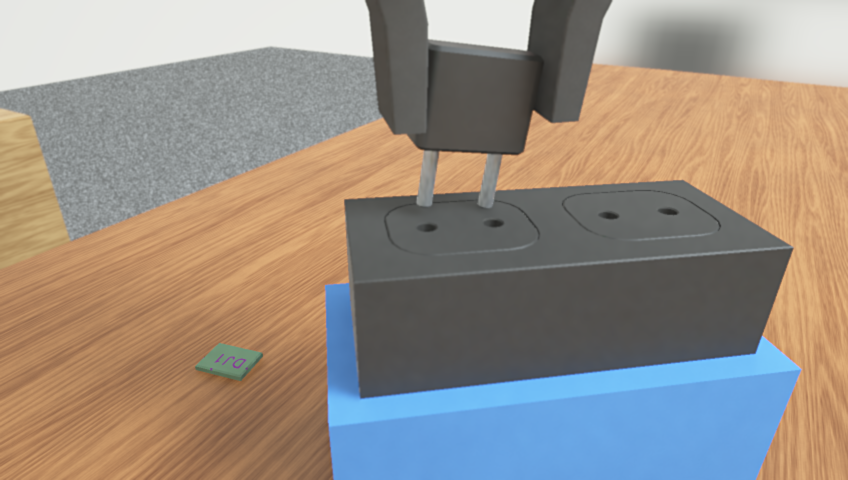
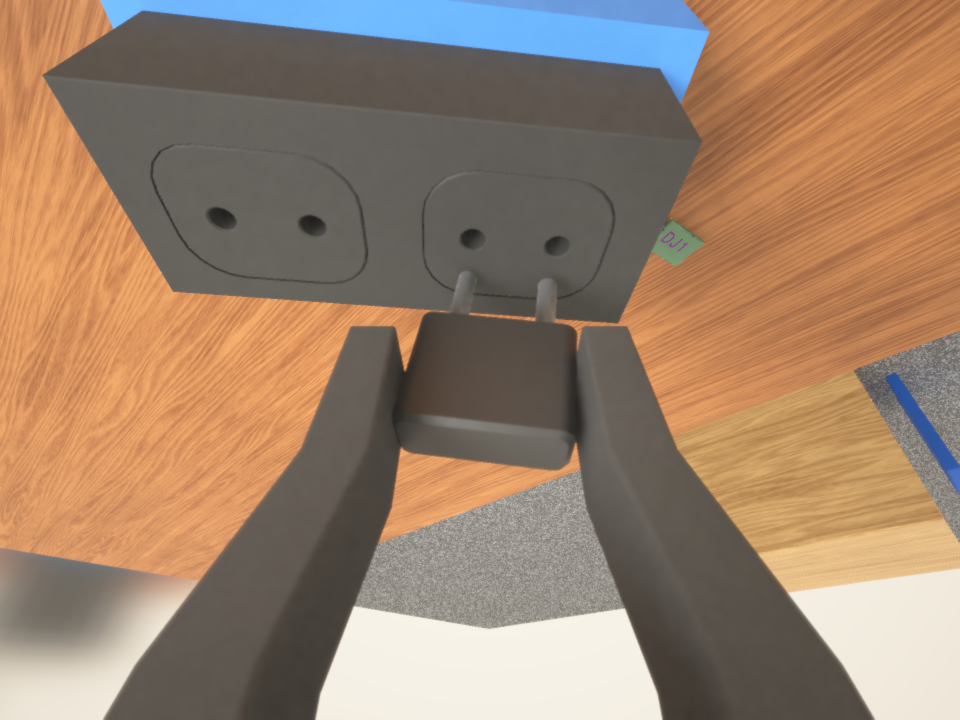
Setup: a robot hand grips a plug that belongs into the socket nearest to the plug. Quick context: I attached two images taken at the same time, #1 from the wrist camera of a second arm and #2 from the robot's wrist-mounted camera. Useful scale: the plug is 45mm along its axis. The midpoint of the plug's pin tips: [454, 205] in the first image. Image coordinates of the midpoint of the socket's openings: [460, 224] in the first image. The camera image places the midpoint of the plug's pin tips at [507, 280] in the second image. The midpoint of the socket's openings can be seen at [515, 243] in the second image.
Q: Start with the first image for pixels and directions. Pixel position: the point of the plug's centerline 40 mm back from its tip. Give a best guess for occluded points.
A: [479, 65]

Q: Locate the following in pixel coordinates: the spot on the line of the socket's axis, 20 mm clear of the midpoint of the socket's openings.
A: [463, 155]

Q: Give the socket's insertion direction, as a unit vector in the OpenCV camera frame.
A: [-0.01, 0.89, 0.46]

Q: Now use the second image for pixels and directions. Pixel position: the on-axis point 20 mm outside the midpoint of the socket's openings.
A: [518, 308]

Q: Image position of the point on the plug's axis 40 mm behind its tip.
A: [484, 425]

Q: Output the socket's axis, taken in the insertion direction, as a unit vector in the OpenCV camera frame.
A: [0.01, -0.78, 0.63]

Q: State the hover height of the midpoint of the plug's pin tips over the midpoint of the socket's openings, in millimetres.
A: 1.6 mm

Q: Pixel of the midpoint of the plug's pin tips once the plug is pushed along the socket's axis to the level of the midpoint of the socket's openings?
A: [507, 276]

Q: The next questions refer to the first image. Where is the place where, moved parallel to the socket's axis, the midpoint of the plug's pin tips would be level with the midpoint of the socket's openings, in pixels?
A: [454, 210]

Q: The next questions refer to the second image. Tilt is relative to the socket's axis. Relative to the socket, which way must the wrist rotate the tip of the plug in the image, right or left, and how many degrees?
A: Left, 7.1 degrees

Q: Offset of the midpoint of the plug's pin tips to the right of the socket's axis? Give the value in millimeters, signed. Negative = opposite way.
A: -2.1

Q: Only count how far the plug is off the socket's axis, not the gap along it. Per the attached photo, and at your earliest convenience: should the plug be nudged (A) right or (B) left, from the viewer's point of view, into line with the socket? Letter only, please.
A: A

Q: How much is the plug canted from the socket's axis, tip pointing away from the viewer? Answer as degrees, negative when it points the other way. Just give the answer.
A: 1.5

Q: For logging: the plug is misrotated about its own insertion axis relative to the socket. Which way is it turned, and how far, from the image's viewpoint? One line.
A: counterclockwise 5.5 degrees

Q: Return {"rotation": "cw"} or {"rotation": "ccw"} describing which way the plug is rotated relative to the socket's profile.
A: {"rotation": "ccw"}

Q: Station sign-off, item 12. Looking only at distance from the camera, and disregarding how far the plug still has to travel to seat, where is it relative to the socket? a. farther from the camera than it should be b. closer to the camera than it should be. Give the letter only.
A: a

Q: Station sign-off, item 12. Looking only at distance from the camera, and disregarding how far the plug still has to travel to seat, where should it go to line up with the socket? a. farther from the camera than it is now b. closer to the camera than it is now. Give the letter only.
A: b
